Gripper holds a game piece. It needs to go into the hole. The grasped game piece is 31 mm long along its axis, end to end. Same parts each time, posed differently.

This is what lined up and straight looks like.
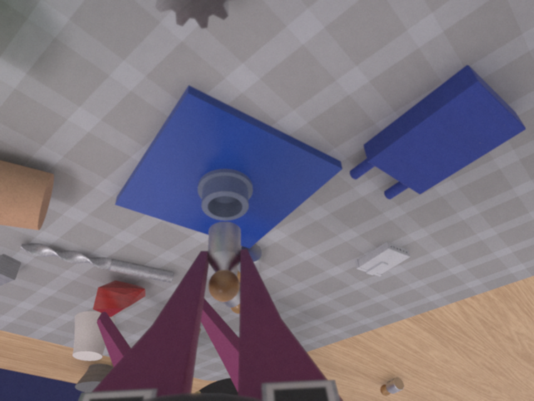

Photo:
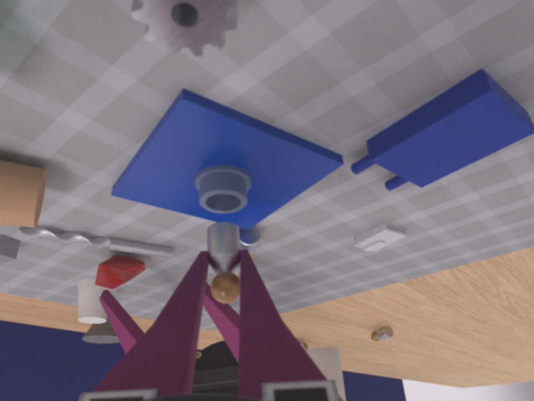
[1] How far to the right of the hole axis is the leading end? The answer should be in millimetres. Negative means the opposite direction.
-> 0
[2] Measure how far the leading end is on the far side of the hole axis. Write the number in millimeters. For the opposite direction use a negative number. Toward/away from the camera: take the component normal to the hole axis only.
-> 0
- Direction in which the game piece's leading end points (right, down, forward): [-0.11, -0.84, 0.53]

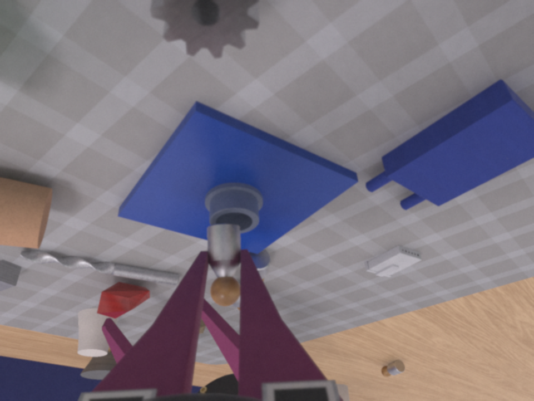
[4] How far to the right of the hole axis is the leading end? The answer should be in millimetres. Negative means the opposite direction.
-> -4
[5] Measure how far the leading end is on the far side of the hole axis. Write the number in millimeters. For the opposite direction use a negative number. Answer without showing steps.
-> -1
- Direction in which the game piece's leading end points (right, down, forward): [-0.05, -0.97, 0.25]

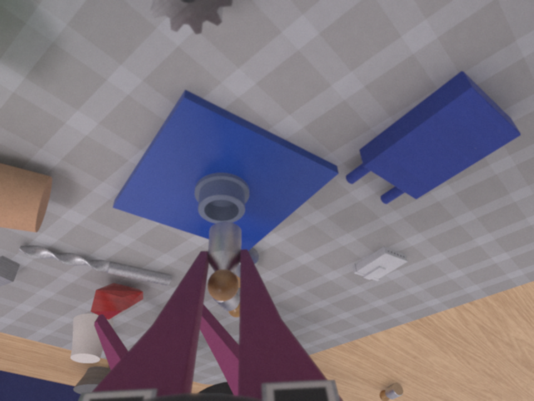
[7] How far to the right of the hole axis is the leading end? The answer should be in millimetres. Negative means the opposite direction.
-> 2
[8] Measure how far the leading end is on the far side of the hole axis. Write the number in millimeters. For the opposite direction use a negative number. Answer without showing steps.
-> -2
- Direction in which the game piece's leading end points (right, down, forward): [-0.03, -0.76, 0.64]

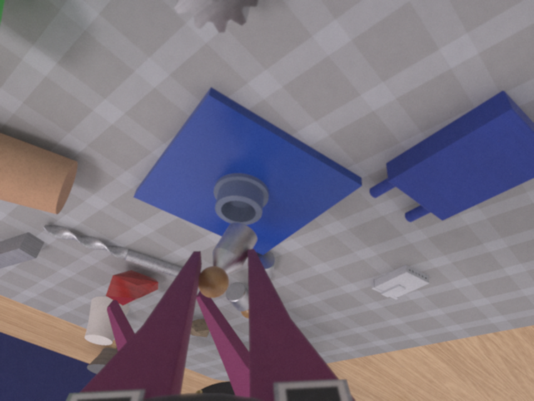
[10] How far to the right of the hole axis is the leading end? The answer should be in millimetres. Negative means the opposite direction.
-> 3
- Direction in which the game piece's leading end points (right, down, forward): [0.42, -0.69, 0.60]

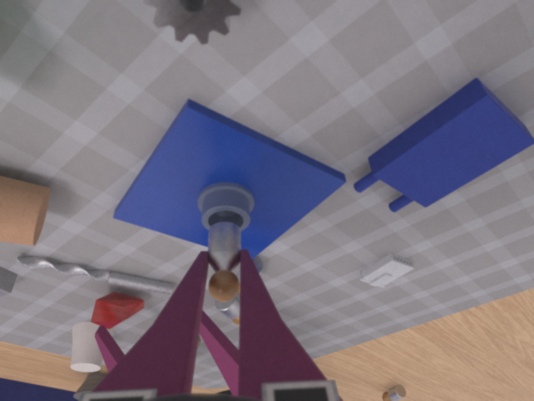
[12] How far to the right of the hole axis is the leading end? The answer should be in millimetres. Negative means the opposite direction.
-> 0
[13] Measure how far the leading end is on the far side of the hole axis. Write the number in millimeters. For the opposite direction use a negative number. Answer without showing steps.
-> 0
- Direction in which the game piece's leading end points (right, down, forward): [-0.05, -0.78, 0.62]

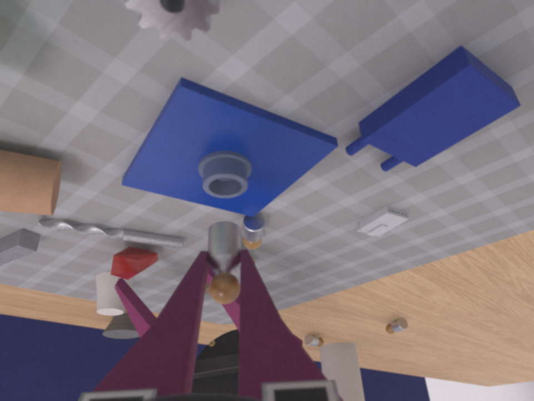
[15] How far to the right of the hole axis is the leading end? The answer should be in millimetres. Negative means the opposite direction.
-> -1
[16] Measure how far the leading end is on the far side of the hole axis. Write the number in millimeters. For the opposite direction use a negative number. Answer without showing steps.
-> -6
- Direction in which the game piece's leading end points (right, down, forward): [-0.06, -0.86, 0.50]
